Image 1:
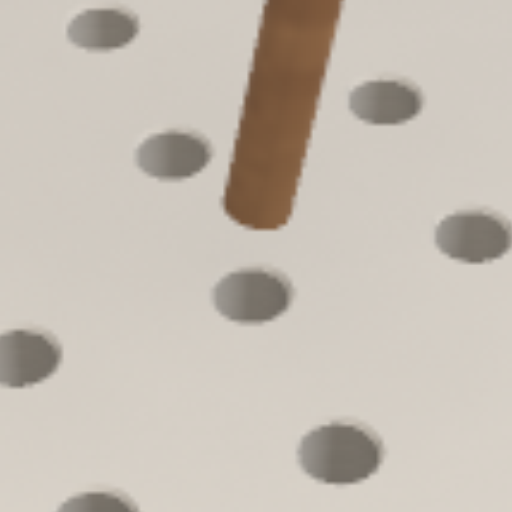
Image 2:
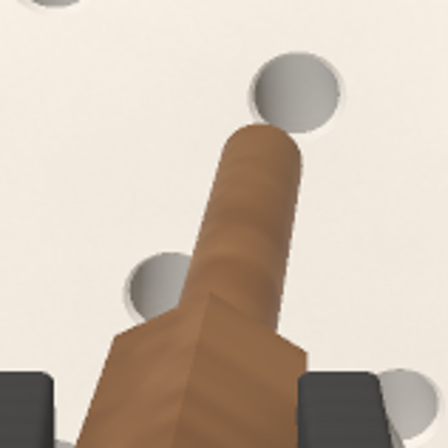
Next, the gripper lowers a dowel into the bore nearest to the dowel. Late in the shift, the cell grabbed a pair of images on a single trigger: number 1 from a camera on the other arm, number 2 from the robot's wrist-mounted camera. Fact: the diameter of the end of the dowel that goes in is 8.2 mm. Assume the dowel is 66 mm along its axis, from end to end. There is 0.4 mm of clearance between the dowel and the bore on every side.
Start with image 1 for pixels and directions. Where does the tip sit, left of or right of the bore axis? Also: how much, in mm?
Right, 0.5 mm

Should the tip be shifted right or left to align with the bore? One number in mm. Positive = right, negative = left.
-0.5

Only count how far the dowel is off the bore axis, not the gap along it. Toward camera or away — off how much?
5.0 mm away from the camera.

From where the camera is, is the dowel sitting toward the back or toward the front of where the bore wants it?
back

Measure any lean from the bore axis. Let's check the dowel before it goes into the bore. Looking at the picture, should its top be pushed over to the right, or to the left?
Left

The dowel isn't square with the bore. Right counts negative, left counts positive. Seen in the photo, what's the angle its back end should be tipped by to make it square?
9°

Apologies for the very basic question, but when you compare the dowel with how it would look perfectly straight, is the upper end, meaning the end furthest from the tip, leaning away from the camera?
Yes

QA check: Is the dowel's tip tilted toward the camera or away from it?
The tip is tilted 4° toward the camera.

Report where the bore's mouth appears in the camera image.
[250, 292]

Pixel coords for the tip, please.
[256, 207]

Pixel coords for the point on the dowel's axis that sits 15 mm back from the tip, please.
[281, 99]

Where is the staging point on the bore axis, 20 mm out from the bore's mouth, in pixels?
[254, 159]

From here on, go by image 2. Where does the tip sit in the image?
[261, 162]

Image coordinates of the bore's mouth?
[297, 97]

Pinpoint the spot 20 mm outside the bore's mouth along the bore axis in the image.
[315, 198]

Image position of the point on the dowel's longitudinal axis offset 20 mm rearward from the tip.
[239, 261]

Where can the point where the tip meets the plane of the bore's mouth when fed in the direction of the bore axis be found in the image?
[257, 120]

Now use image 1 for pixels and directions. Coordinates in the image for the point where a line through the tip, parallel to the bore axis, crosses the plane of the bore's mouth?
[255, 263]

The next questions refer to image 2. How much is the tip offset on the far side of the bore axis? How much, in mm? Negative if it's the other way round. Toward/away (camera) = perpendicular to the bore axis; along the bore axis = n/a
2.0

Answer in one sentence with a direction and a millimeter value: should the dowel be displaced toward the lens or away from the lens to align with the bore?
It should be displaced 2.0 mm toward the lens.
